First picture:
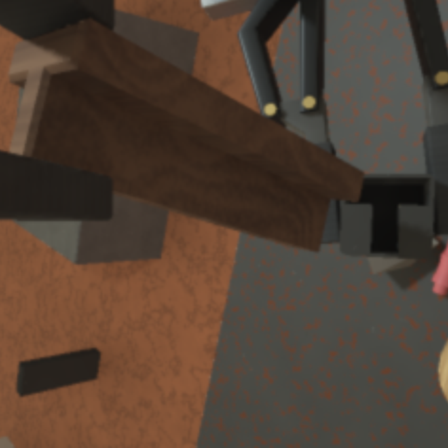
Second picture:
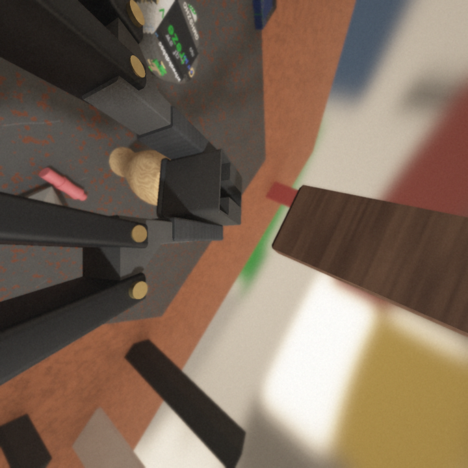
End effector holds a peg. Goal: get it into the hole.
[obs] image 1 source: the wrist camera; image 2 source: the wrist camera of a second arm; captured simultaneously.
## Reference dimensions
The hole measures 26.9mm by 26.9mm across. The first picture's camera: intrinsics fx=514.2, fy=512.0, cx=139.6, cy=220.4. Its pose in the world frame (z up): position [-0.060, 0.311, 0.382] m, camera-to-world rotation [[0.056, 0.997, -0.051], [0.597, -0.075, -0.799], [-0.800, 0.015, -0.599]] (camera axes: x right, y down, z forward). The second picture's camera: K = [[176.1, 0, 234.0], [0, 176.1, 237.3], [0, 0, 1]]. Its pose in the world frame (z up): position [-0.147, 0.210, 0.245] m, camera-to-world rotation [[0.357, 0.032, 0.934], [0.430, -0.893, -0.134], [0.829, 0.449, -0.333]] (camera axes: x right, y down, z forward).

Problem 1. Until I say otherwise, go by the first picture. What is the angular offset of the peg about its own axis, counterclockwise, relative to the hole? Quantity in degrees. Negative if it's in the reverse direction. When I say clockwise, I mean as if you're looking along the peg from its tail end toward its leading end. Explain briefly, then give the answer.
Across its leading end, its midline runs from [310, 247] to [325, 175]
Matched to the hole, that would run from [314, 248] to [321, 175]
So it's rolled about 7° clockwise
Answer: -7
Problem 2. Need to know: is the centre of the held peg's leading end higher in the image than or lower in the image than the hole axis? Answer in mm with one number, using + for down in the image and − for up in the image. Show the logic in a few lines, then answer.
Leading end at [318, 211], hole at [385, 215]
Gap along the axis ≈ 27.8 mm
Pushed straight in, it lands at [326, 214]
Its miss has a component of 2.2 px up in the image
Scale that way ≈ 2.77 px/mm
Offset = 2.2 / 2.77 = 0.8 mm
Answer: -0.8
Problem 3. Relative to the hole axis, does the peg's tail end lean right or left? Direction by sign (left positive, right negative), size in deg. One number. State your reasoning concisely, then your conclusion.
Leading end at [318, 211]
50 mm back along its center line: [217, 170]
If it were straight, that would be at [293, 202]
The difference has a component of 80.4 px left
At about 4.1 px/mm, that's 80.4 / 4.1 = 19.6 mm
Its tail end leans asin(19.6 / 50) = 23° that way, so its leading end points right
Answer: 23
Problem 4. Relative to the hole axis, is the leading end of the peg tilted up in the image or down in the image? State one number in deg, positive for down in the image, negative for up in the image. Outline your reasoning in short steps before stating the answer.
Leading end at [318, 211]
50 mm back along its center line: [217, 170]
If it were straight, that would be at [293, 202]
The difference has a component of 36.9 px up in the image
At about 4.08 px/mm, that's 36.9 / 4.08 = 9.0 mm
Its tail end leans asin(9.0 / 50) = 10° that way, so its leading end points down in the image
Answer: 10
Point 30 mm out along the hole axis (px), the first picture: [386, 212]
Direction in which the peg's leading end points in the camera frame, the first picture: [0.74, 0.20, 0.64]
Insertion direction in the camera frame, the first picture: [0.43, 0.02, 0.90]
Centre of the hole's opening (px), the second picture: [232, 191]
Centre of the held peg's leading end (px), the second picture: [290, 227]
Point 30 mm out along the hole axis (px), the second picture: [295, 183]
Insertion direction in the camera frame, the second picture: [-0.93, 0.02, 0.36]
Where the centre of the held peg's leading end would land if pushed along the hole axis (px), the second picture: [231, 229]
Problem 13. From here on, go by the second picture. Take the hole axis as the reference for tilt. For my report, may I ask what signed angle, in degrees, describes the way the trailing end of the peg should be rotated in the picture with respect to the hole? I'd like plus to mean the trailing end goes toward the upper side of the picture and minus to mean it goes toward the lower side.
+19°
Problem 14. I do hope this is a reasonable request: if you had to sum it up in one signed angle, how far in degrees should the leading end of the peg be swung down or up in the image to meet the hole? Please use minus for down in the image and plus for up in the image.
-19°
